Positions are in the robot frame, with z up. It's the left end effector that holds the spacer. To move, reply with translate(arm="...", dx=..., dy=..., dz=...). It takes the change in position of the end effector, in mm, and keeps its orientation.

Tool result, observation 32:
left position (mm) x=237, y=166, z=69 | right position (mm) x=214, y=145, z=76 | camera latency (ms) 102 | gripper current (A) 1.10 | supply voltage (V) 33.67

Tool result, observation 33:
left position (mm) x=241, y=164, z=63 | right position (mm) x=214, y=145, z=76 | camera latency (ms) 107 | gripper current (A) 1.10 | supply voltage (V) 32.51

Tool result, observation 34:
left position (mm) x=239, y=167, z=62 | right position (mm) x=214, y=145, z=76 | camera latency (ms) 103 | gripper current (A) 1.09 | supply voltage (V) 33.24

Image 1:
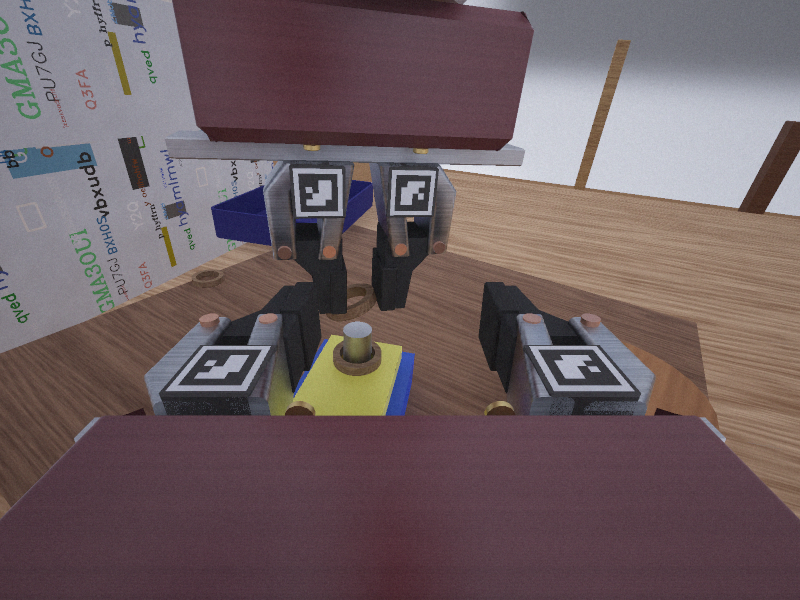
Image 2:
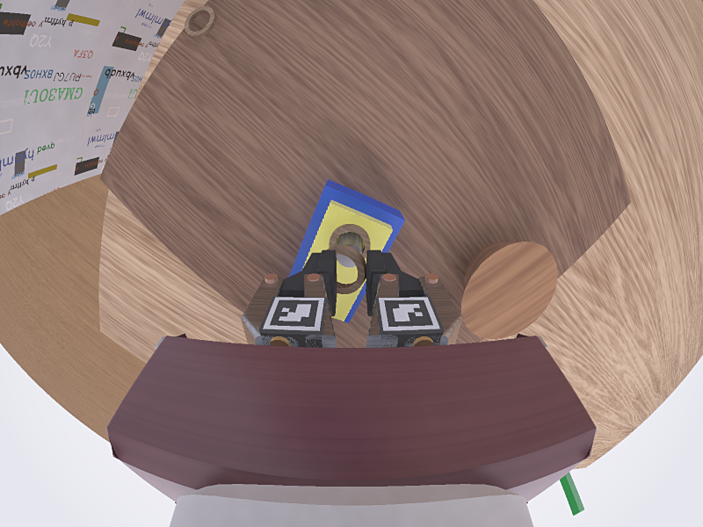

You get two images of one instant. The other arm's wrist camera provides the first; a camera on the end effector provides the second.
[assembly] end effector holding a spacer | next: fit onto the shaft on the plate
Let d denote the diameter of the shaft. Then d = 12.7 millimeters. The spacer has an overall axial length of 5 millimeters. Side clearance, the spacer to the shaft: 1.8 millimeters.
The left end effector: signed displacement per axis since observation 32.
x=2, y=1, z=-7
